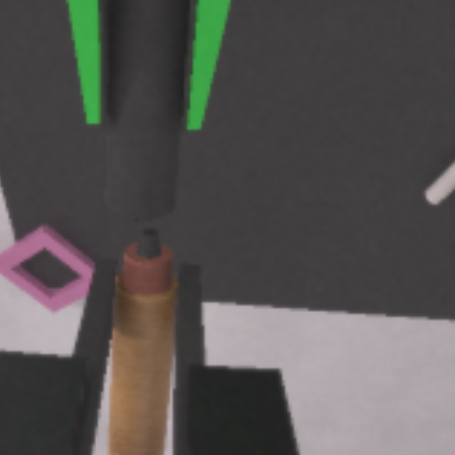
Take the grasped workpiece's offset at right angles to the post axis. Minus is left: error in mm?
-2 mm
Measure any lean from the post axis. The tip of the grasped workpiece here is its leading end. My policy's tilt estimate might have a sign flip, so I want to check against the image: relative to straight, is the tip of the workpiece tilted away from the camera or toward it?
The tip is tilted away from the camera.
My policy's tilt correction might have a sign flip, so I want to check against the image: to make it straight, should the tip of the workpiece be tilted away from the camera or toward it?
The tip should be tilted toward the camera.
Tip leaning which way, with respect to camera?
Away from the camera.
